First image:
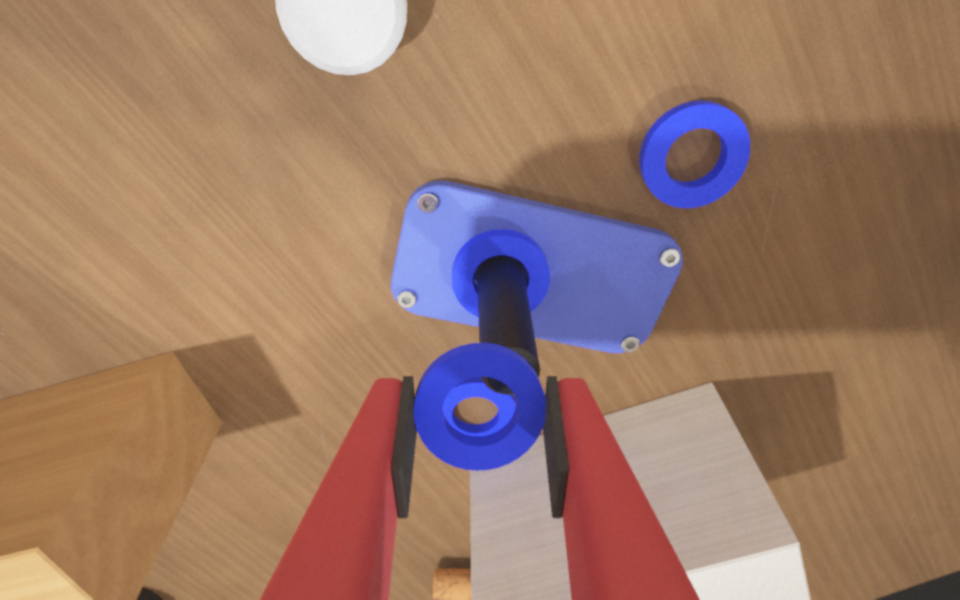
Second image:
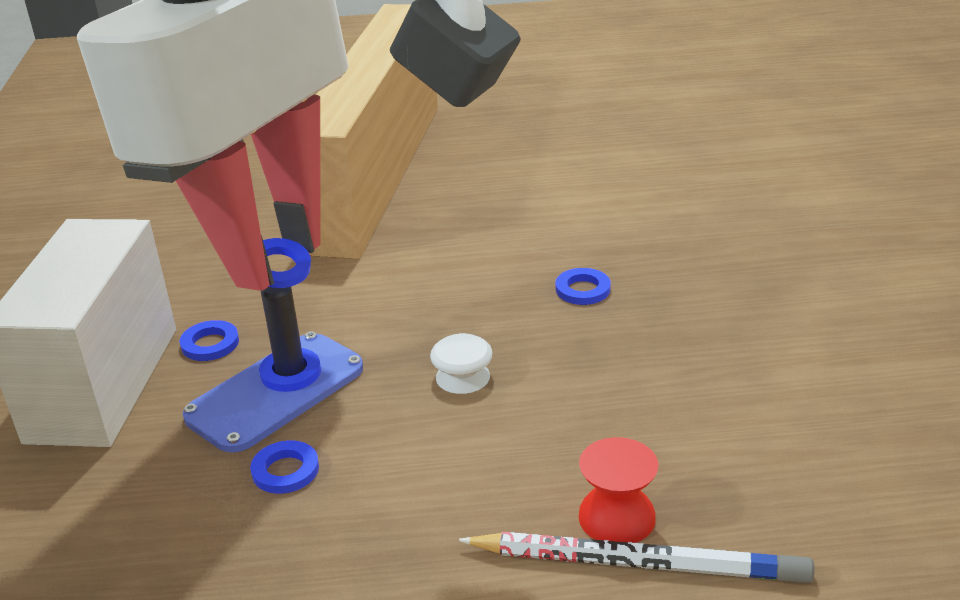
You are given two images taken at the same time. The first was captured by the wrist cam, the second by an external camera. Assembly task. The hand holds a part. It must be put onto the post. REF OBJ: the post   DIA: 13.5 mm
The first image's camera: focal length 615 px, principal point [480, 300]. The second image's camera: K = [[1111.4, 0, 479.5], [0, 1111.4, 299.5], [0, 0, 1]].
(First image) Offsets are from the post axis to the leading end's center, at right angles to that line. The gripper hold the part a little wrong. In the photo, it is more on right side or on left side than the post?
Left side

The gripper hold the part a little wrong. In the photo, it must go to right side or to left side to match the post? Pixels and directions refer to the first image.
Right side

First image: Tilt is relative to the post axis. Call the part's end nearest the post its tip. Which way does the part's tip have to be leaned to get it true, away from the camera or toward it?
Toward

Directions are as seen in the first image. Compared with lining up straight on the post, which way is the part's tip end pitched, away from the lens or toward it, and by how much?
Away from the lens, 14.8°

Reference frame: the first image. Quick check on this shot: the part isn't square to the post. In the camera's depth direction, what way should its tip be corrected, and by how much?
Toward the camera, 14.8°

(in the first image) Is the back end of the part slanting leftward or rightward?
It slants rightward.

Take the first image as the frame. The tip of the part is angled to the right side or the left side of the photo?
It is angled to the left side.

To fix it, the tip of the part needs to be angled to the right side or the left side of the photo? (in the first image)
It needs to be angled to the right side.

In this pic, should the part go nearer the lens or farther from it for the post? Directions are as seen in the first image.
Nearer
